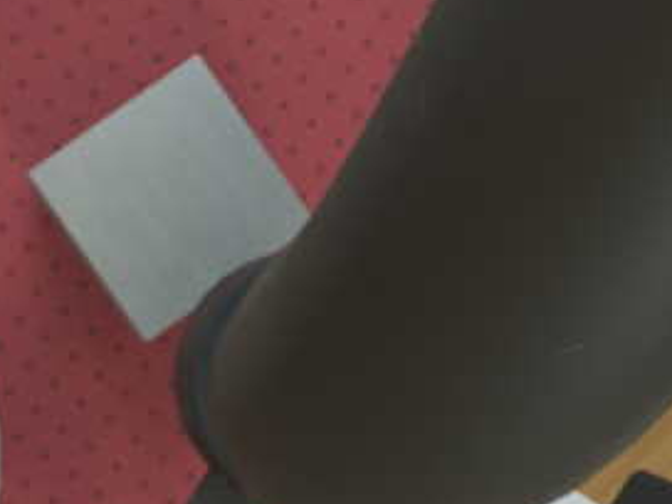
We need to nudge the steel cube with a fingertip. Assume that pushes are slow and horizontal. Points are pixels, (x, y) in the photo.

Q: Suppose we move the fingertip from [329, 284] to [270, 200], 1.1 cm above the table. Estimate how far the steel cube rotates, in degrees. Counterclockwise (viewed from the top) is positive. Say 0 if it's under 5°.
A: 21
